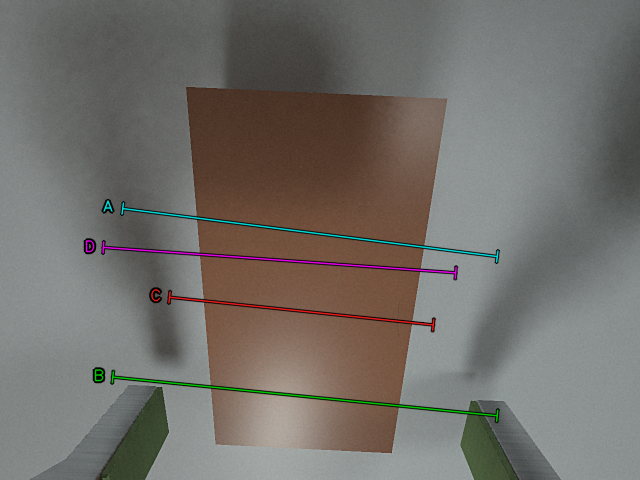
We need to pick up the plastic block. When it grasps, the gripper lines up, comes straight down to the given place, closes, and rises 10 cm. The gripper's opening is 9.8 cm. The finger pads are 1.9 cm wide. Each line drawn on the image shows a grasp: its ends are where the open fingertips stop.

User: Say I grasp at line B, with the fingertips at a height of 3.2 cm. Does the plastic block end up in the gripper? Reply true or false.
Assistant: false

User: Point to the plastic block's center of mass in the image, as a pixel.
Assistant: [311, 281]
